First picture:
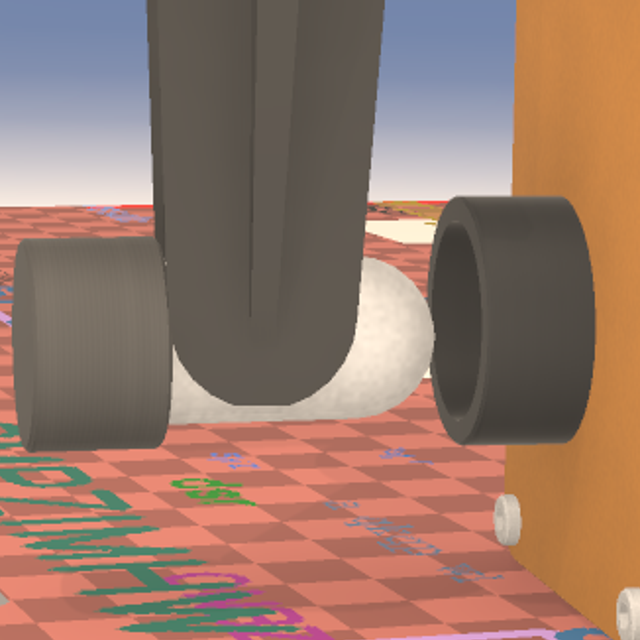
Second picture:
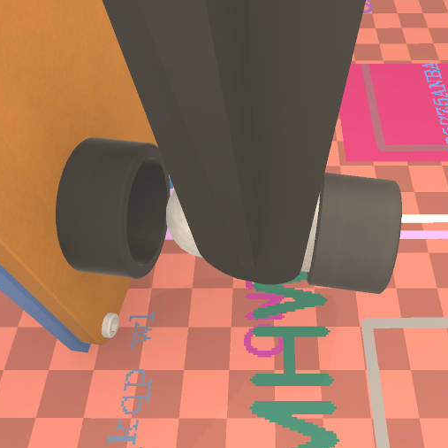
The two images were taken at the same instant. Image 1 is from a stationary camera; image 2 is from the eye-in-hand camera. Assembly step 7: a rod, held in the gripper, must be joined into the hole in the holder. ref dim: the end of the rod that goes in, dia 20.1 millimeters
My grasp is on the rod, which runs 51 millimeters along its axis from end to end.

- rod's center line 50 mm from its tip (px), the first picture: (30, 345)
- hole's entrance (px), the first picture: (455, 320)

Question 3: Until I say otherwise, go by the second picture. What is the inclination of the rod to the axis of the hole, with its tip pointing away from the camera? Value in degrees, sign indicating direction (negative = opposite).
-1
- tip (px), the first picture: (430, 334)

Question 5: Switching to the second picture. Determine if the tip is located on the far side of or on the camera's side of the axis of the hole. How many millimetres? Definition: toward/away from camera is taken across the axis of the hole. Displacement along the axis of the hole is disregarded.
far side, 2.5 mm

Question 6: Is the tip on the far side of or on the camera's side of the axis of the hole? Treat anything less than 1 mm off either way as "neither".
far side
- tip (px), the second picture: (168, 210)
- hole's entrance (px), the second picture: (149, 212)
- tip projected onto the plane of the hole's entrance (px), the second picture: (153, 208)
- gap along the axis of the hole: 3.8 mm

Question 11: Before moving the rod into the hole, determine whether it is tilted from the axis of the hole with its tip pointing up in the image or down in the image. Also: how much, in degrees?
up, 1 deg

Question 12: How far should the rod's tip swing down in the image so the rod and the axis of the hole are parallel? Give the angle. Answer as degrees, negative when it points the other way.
1
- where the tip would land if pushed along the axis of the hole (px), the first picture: (459, 334)
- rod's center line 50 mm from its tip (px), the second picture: (382, 237)

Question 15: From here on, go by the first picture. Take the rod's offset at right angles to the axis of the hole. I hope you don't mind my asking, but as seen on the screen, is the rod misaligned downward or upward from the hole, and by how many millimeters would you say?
Downward, 1.8 mm
